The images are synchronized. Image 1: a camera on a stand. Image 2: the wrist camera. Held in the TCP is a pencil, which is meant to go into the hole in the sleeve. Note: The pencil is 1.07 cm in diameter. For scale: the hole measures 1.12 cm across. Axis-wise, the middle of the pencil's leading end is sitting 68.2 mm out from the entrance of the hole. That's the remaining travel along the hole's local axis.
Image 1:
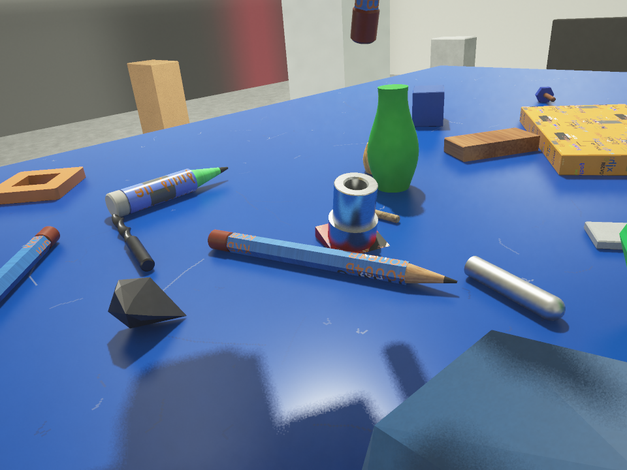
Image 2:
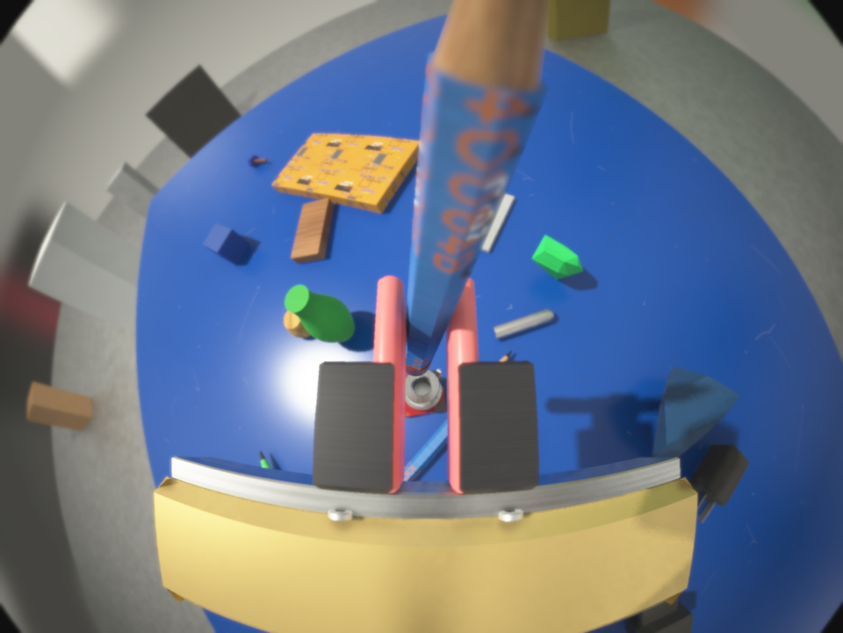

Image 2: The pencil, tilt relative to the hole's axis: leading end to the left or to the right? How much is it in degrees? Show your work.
Leading end at (415, 363)
50 mm back along its center line: (427, 317)
If it were straight, that would be at (409, 317)
The difference has a component of 17.8 px to the right
At about 4.16 px/mm, that's 17.8 / 4.16 = 4.3 mm
Its rear end leans asin(4.3 / 50) = 5° that way, so its leading end points to the left
=> left, 5°
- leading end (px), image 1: (363, 40)
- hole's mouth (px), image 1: (356, 183)
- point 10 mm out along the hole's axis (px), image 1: (357, 165)
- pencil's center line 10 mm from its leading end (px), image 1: (365, 14)
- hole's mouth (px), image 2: (421, 385)
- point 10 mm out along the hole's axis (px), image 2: (421, 383)
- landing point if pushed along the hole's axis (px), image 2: (419, 388)
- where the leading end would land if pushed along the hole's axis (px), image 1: (352, 182)
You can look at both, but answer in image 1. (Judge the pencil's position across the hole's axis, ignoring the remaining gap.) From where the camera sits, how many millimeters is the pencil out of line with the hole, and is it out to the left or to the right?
1.8 mm, to the left
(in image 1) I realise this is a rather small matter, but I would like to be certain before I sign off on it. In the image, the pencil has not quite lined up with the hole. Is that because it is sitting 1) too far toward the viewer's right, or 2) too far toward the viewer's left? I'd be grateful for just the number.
2
